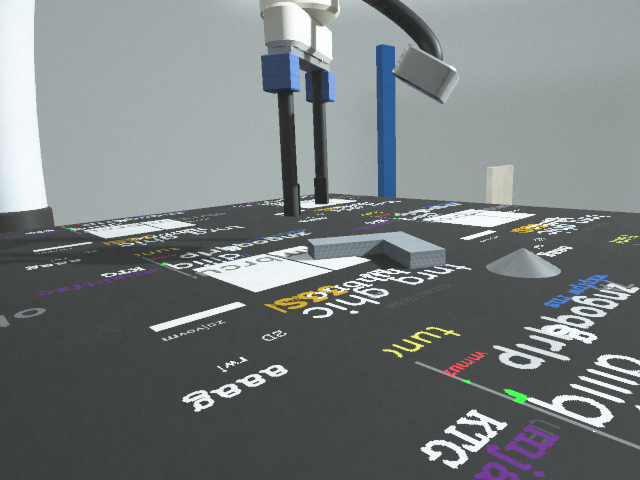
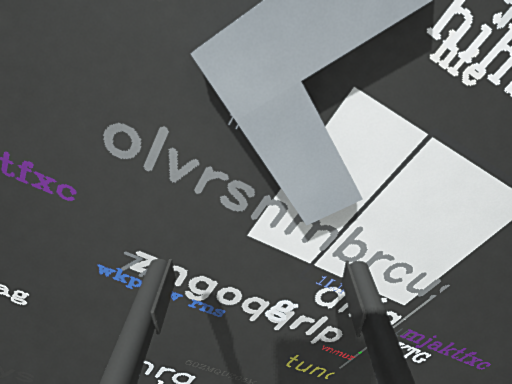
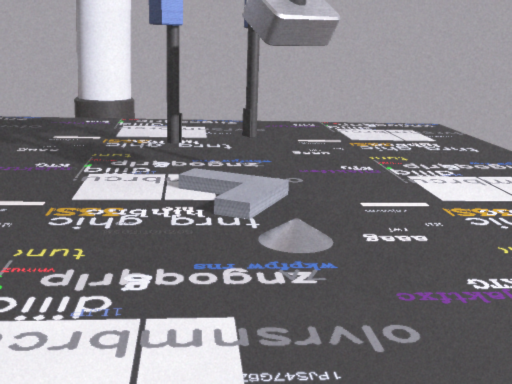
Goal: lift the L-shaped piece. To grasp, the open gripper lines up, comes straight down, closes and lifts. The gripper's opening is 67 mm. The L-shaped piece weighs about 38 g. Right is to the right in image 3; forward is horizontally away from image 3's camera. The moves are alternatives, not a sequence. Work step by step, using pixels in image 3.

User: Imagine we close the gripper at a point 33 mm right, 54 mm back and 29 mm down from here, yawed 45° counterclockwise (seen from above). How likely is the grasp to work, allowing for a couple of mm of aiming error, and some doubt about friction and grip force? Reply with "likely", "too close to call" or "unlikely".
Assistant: Open fingertips: [242, 199] and [258, 179]
Their height above the table: 5 mm
Way in: a finger hits the L-shaped piece at [250, 191].
Answer: unlikely

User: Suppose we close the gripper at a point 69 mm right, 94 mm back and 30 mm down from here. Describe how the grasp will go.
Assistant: Open fingertips: [262, 210] and [334, 198]
Their height above the table: 4 mm
Way in: a finger hits the L-shaped piece at [256, 199].
Answer: A finger hits the L-shaped piece on the way in.

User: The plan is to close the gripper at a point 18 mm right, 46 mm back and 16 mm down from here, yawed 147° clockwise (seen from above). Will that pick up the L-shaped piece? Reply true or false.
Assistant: Open fingertips: [213, 177] and [248, 161]
Their height above the table: 18 mm
Way in: clear.
Between the pads: nothing. They close 6 mm short of it.
Answer: false

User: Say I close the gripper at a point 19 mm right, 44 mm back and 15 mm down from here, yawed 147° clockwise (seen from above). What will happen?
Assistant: Open fingertips: [215, 176] and [249, 161]
Their height above the table: 19 mm
Way in: clear.
Between the pads: nothing. They close 7 mm short of it.
Answer: The fingers miss it, and close on air.

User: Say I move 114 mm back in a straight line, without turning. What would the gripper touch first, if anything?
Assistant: Path of the gripper's tip: [213, 139] to [202, 167]
Height above the table: 34 mm to 34 mm
Nothing is in the way.
Answer: Nothing

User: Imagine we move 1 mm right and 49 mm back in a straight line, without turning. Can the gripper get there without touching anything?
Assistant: Path of the gripper's tip: [213, 139] to [210, 149]
Height above the table: 34 mm to 34 mm
Nothing is in the way.
Answer: Yes.
